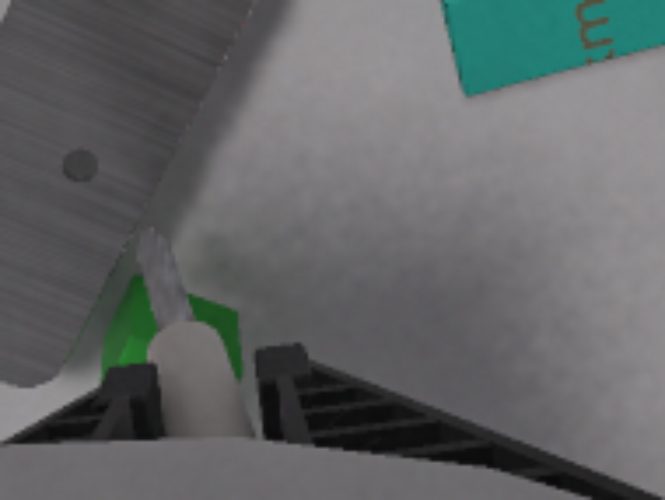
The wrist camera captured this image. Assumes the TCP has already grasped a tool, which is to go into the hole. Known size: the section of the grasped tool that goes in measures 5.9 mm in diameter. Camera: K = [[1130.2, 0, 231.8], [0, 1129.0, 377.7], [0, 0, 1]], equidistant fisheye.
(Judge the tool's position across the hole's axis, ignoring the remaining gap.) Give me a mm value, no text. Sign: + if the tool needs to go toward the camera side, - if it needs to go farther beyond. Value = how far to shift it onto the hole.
8.4
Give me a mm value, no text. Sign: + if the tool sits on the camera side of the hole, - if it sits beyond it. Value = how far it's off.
-8.4
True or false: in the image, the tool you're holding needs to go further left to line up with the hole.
True
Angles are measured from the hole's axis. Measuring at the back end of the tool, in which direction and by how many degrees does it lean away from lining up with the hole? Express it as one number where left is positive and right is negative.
-9°
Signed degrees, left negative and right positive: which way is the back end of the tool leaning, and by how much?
+9°
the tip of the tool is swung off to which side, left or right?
left
